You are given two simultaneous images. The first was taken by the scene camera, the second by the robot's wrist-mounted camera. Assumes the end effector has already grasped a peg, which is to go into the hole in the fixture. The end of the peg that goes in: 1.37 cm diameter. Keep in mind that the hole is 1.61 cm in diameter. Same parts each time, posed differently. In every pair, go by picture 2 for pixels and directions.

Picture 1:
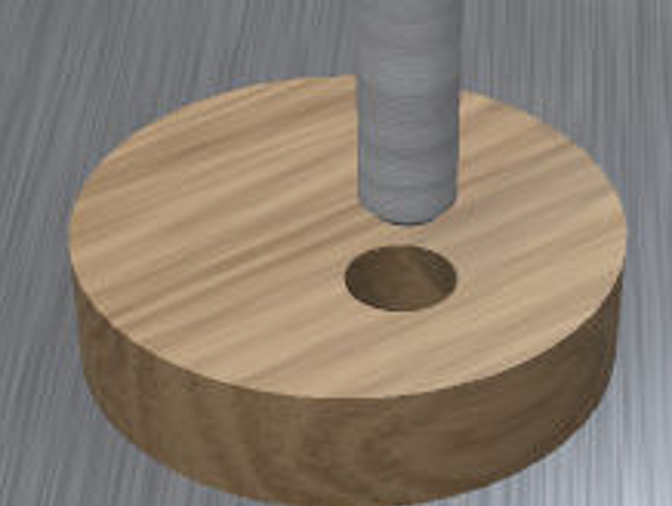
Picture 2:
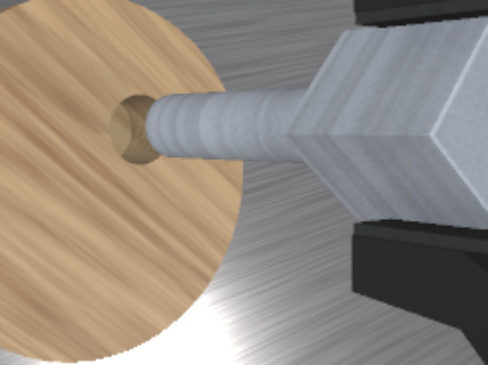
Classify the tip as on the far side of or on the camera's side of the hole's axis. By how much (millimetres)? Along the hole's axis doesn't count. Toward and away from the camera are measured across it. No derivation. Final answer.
camera's side, 0.2 mm

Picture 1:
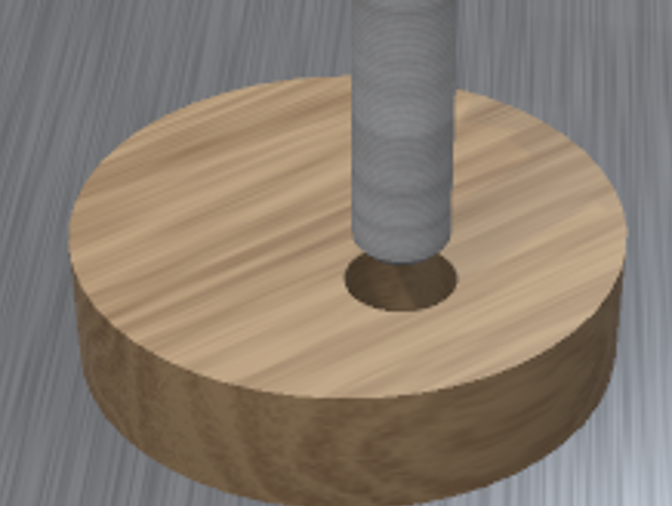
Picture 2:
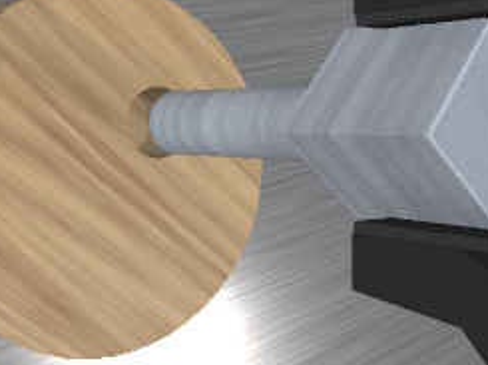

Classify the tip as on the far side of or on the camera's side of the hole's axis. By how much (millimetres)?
0.0 mm

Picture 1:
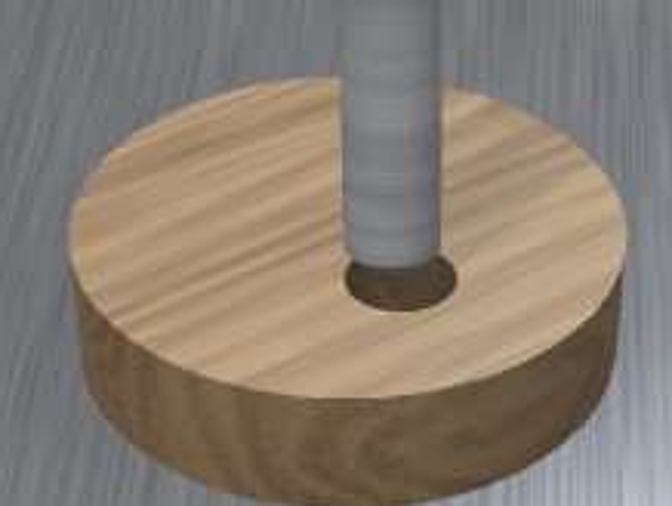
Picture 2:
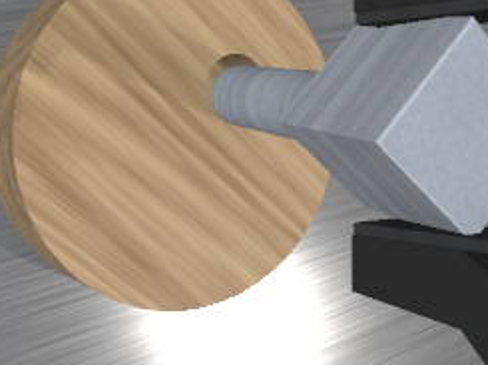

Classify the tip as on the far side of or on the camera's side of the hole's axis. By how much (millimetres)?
camera's side, 1.2 mm

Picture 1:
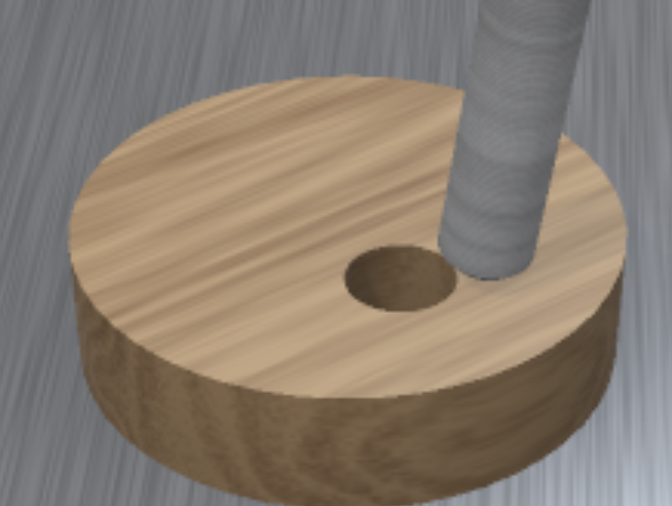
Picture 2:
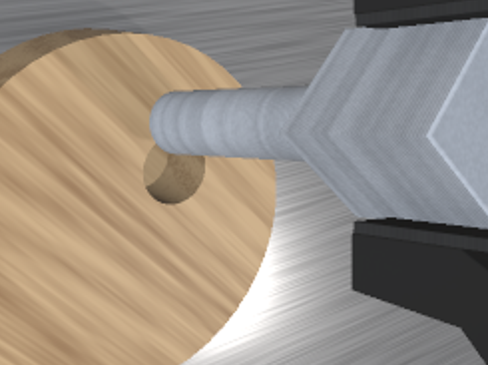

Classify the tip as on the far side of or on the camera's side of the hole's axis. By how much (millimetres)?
camera's side, 6.4 mm

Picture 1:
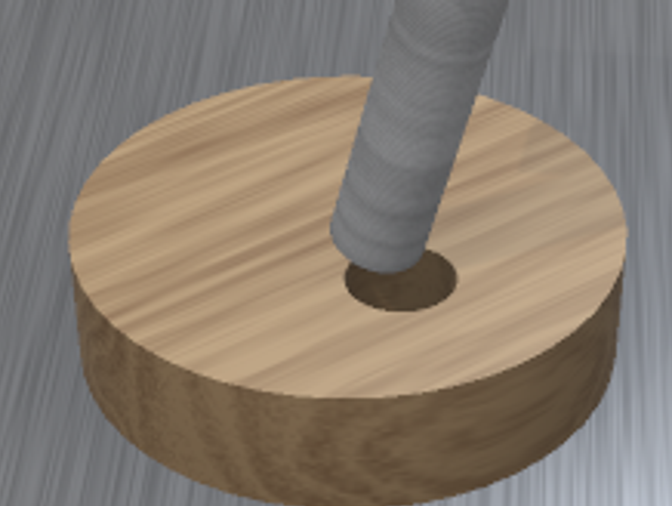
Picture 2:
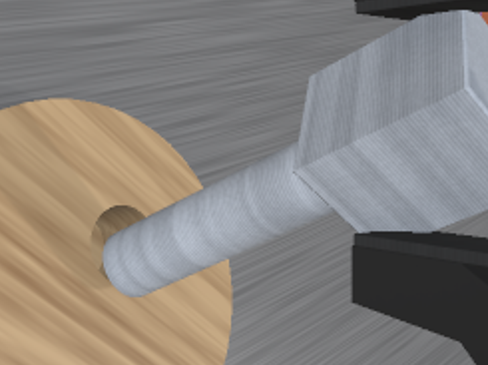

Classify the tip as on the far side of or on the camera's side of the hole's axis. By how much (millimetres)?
camera's side, 2.4 mm
